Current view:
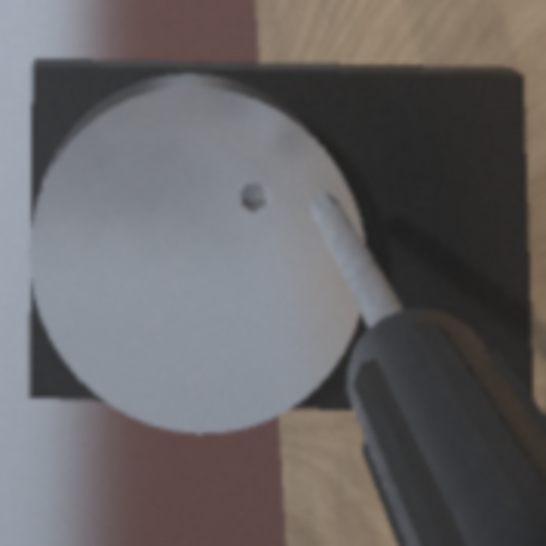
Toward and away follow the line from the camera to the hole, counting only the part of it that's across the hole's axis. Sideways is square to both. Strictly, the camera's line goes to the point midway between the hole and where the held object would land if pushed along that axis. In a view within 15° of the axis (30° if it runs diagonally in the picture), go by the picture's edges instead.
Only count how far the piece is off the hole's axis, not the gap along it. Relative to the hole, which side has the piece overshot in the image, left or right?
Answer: Right

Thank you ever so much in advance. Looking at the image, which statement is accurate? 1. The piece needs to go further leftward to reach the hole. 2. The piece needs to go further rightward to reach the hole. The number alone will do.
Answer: 1

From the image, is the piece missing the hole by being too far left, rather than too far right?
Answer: No

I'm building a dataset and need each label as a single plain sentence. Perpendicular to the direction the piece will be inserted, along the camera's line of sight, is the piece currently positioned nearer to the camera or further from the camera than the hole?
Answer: It is positioned nearer to the camera.

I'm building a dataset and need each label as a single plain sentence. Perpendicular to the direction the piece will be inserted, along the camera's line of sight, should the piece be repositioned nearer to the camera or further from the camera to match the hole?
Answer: It should be repositioned further from the camera.

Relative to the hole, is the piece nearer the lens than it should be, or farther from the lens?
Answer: Nearer
